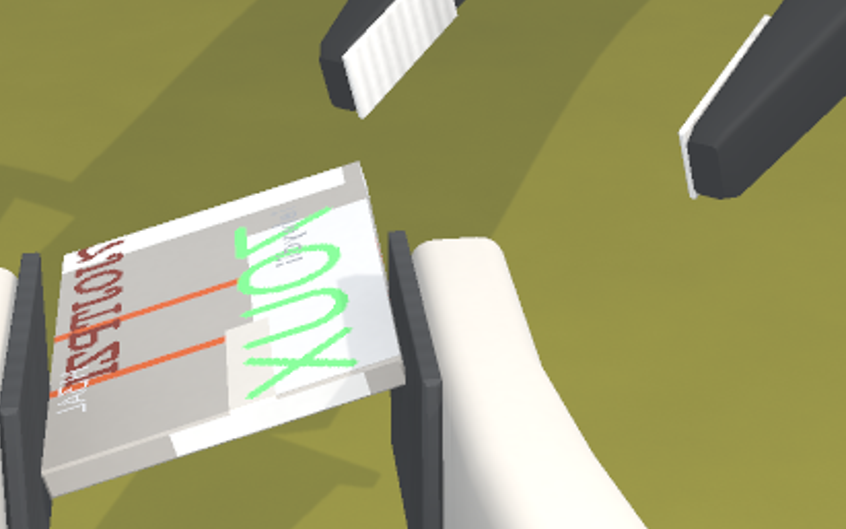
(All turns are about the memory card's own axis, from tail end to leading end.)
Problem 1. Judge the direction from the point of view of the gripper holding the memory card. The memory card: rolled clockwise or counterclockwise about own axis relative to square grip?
counterclockwise
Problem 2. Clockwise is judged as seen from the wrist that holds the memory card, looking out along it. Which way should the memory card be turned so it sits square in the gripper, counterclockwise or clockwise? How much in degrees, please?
16° clockwise
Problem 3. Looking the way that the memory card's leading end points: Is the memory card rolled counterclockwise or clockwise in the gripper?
counterclockwise
